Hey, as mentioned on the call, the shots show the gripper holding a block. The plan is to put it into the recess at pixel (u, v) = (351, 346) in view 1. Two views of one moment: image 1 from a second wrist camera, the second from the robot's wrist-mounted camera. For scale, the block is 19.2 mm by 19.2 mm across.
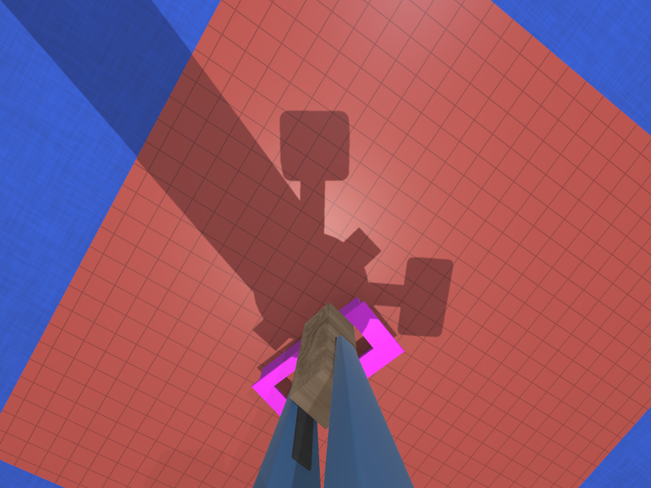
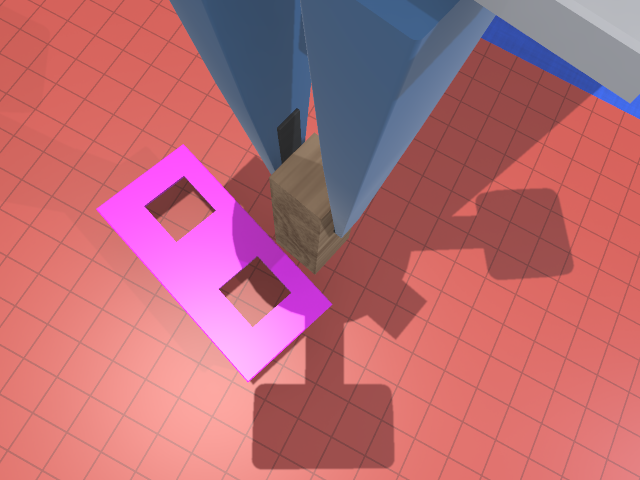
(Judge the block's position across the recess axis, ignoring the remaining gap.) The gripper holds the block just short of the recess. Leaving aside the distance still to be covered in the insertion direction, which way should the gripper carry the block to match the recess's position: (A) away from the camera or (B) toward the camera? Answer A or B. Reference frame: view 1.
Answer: A
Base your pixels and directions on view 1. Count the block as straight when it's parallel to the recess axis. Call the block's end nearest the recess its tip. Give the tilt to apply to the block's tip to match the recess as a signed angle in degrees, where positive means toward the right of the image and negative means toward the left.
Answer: -5°
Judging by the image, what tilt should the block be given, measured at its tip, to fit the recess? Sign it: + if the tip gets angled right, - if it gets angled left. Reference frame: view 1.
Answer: -5°
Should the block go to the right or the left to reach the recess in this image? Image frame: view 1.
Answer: The right
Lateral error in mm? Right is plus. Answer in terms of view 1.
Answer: -10.7 mm
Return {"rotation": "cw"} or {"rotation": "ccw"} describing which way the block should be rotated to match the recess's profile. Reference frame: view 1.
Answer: {"rotation": "cw"}
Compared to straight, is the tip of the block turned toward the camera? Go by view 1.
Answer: Yes
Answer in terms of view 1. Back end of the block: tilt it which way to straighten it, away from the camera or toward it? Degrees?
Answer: Toward the camera, 2°
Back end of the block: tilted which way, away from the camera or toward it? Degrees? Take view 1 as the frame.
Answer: Away from the camera, 2°
